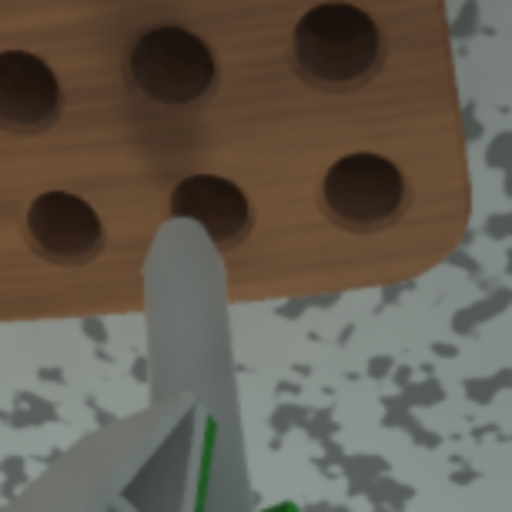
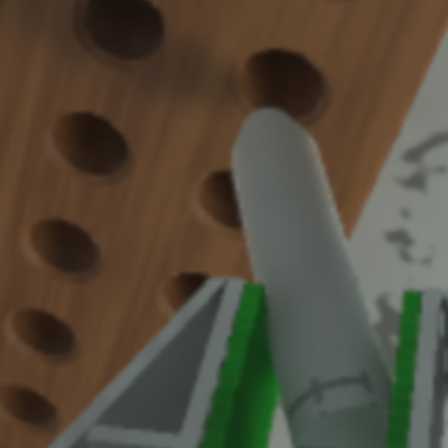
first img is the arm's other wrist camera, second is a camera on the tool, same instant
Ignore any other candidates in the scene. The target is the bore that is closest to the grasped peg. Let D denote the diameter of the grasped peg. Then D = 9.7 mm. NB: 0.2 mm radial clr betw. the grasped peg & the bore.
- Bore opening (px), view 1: (207, 212)
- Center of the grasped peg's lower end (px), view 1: (181, 233)
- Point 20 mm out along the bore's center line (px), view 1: (182, 307)
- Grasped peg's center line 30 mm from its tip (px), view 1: (197, 442)
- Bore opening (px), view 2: (279, 89)
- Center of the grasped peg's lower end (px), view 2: (267, 128)
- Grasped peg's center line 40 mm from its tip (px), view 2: (333, 379)
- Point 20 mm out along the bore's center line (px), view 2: (246, 198)
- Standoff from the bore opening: 0.0042 m
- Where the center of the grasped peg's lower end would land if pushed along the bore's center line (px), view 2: (273, 107)
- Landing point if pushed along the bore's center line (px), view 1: (186, 215)
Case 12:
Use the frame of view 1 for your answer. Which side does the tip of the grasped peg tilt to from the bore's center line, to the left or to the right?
Left
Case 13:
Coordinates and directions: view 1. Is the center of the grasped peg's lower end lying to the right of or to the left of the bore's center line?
Left
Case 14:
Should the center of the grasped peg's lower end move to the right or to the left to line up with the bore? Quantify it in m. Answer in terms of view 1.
Right, 0.0024 m
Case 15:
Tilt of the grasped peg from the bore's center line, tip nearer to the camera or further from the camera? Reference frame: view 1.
Nearer
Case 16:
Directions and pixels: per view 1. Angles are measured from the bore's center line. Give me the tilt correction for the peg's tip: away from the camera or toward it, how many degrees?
Away from the camera, 11°
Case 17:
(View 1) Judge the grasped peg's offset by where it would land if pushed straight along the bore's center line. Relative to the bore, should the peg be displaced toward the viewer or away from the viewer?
Toward the viewer
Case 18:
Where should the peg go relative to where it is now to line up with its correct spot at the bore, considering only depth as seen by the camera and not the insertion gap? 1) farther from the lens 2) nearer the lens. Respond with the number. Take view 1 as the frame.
2
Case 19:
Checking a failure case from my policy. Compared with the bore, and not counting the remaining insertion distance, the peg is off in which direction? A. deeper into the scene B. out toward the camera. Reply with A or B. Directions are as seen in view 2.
A
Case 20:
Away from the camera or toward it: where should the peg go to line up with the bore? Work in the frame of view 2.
Toward it
